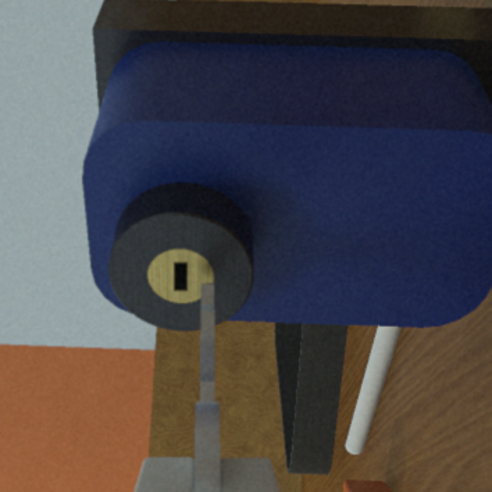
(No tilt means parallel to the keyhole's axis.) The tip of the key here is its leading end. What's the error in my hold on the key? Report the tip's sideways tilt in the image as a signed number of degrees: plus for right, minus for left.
-3°

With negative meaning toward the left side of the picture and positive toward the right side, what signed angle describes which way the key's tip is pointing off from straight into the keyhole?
-3°

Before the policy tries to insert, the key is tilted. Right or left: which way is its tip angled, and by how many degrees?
Left, 3 degrees

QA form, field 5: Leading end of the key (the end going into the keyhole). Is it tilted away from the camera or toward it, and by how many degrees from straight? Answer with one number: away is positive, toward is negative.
-5°

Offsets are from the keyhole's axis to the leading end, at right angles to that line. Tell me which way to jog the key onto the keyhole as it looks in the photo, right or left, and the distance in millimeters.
Left, 5.2 millimeters
